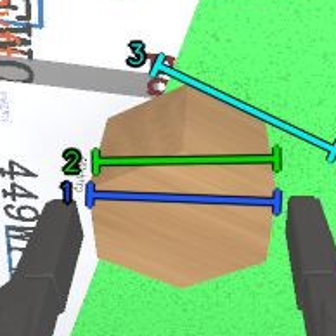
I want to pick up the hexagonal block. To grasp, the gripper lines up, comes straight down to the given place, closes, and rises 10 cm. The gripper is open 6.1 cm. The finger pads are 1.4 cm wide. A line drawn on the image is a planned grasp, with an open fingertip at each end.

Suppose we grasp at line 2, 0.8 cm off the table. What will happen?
It's held firmly, and lifts cleanly.
